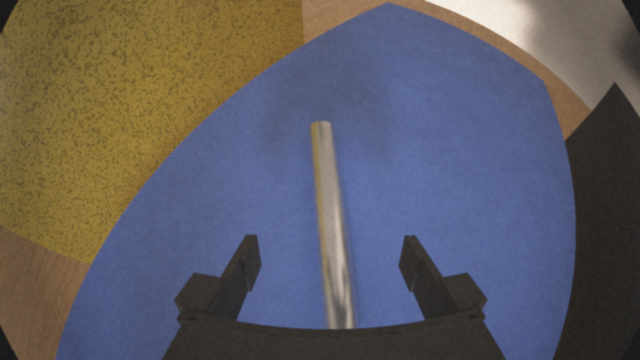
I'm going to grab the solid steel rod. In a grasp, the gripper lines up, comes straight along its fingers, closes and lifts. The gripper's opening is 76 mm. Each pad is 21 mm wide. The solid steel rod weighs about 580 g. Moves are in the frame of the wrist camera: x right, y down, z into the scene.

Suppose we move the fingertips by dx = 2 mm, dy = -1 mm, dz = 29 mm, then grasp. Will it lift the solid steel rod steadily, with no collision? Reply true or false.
false

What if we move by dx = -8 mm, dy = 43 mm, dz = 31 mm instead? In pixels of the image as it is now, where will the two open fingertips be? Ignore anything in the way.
[263, 291] and [369, 293]

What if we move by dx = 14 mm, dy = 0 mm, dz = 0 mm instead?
[284, 251] and [423, 248]

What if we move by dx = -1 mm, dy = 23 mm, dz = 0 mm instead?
[261, 287] and [395, 288]

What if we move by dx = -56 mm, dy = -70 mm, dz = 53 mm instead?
[212, 140] and [303, 137]

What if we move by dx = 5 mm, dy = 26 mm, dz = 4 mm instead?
[273, 290] and [402, 289]

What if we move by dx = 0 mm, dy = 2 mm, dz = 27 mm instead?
[270, 240] and [386, 241]

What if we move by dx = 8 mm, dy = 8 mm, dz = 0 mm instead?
[274, 265] and [412, 263]

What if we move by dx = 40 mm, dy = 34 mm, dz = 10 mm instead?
[333, 297] and [445, 287]
